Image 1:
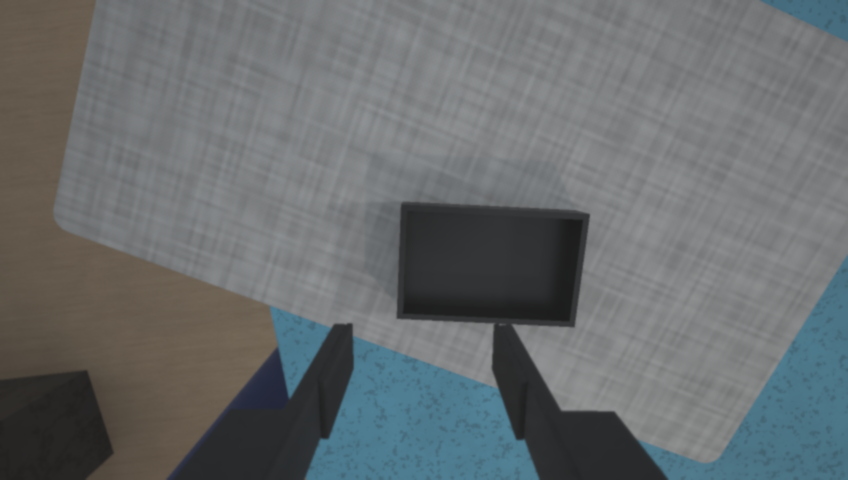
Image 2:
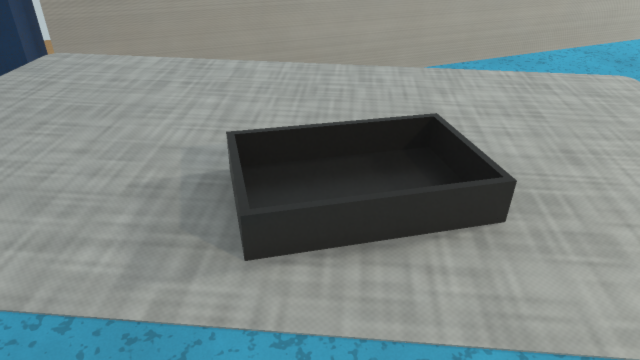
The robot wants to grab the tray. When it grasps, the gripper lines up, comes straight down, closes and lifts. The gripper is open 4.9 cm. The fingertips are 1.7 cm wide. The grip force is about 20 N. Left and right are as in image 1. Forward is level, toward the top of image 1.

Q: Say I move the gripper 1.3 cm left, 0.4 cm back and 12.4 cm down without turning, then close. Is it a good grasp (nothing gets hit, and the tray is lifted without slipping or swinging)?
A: Yes

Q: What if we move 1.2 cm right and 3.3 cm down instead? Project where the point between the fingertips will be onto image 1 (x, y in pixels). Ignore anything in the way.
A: [449, 310]

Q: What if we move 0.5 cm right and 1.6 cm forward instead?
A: [437, 302]

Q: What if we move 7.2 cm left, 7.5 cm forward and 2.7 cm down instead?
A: [239, 133]

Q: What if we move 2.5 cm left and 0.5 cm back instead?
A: [352, 358]

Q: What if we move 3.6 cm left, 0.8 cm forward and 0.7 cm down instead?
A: [324, 318]

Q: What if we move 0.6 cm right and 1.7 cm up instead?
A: [441, 373]

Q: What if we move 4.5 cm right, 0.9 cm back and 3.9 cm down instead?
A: [519, 324]

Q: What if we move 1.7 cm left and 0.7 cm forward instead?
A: [375, 328]
